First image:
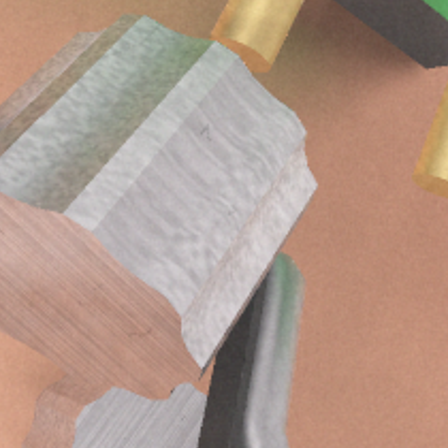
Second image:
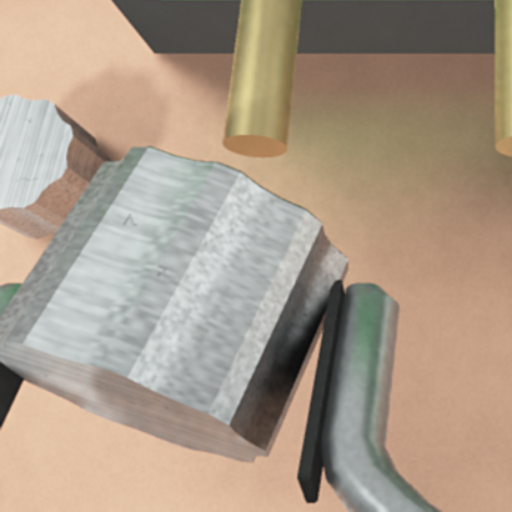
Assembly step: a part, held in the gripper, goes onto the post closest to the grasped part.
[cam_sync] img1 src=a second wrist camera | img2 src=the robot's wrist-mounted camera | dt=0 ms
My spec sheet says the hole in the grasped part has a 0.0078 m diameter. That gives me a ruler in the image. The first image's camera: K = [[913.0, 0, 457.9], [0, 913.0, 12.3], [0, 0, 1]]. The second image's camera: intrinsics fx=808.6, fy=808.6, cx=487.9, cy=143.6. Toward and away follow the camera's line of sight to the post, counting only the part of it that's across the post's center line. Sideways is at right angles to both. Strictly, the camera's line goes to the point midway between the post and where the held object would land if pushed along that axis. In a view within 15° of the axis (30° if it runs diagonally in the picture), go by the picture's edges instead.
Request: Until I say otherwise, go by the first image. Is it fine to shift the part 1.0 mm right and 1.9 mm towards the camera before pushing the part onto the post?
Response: Not yet. That move goes the wrong way. Swing the part's tail end 10° right and 18° away from the camera, pivoting on its leading end. Move the part 1.0 mm right and 1.9 mm away from the camera. Then guide it straight on.
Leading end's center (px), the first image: (192, 126)
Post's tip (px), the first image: (238, 55)
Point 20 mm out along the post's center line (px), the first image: (152, 225)
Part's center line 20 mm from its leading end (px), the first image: (63, 282)
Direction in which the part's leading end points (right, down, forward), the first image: [0.34, -0.59, 0.73]
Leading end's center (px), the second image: (228, 222)
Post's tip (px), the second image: (255, 146)
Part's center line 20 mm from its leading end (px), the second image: (136, 392)
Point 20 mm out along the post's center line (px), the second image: (235, 315)
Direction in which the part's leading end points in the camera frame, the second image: [0.28, -0.79, 0.54]
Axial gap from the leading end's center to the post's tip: 9.8 mm
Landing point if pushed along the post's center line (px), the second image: (238, 142)
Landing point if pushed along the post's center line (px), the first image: (233, 45)
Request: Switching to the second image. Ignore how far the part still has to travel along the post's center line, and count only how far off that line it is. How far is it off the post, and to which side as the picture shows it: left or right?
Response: 2.0 mm to the left
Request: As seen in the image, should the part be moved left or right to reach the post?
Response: Right
